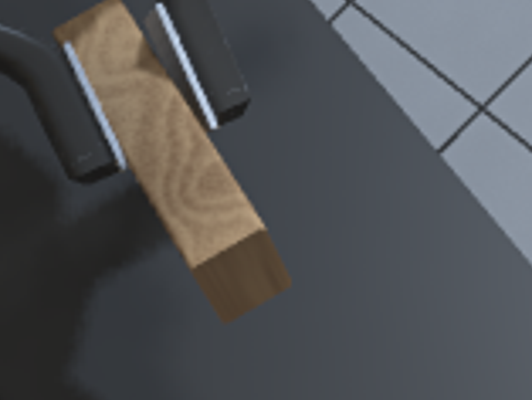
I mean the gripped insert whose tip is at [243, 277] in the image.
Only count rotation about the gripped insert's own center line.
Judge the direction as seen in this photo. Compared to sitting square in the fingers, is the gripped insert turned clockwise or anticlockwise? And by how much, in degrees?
9 degrees anticlockwise

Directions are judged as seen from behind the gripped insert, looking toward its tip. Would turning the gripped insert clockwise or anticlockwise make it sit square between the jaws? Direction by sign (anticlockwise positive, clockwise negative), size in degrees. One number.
9
